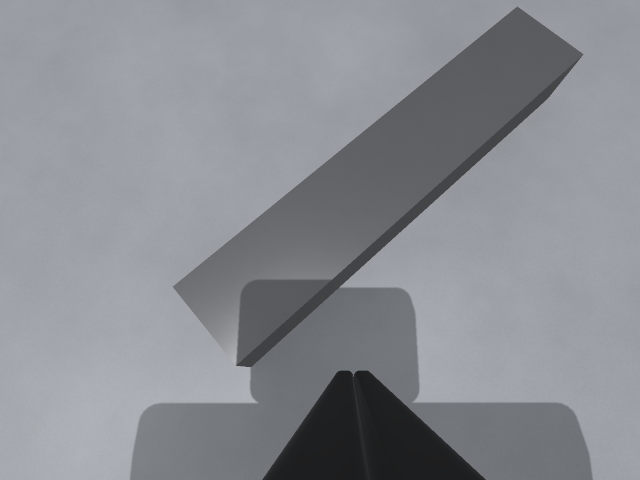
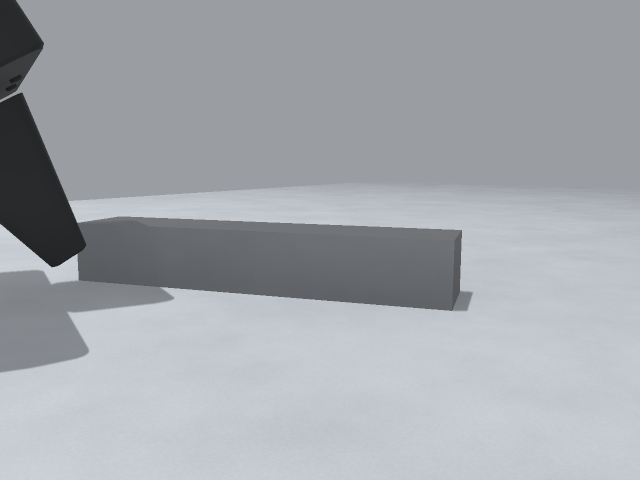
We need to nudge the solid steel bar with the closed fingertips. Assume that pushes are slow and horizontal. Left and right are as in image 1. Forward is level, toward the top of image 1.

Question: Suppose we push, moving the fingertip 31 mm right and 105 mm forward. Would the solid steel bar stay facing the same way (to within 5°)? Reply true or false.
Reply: true

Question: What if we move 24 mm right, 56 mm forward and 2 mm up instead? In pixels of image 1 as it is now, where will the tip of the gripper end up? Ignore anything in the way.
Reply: (413, 236)

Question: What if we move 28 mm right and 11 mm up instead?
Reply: (442, 392)
